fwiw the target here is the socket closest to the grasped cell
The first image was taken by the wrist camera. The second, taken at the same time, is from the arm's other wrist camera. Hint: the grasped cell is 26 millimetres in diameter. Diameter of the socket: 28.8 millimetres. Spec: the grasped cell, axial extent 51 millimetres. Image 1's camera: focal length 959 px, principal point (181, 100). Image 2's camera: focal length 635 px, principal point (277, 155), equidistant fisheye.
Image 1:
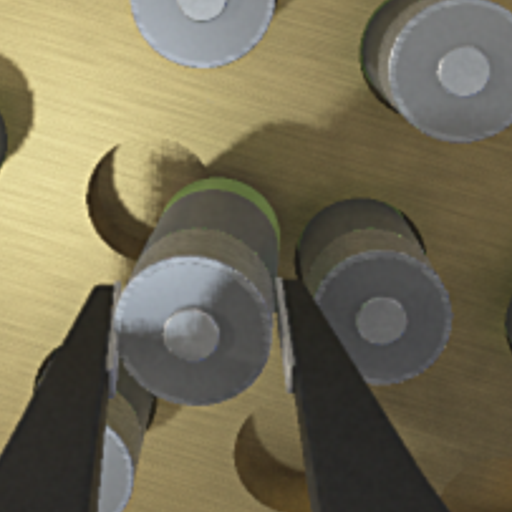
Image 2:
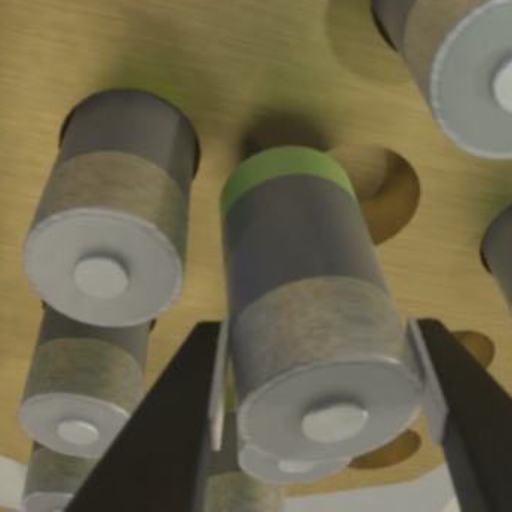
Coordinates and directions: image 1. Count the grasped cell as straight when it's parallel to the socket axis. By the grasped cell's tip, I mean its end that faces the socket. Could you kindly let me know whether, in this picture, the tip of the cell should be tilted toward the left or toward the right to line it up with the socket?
The tip should be tilted toward the left.

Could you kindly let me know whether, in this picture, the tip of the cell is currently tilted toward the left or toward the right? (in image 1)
The tip is tilted toward the right.

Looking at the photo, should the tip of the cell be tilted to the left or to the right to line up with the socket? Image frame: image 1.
To the left.

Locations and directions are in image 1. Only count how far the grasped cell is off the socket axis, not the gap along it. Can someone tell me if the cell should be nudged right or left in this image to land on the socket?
It should be nudged left.

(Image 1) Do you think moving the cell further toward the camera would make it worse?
No

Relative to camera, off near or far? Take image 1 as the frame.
Far

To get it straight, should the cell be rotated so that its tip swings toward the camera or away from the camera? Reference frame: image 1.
Away from the camera

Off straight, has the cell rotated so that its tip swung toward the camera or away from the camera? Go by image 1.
Toward the camera
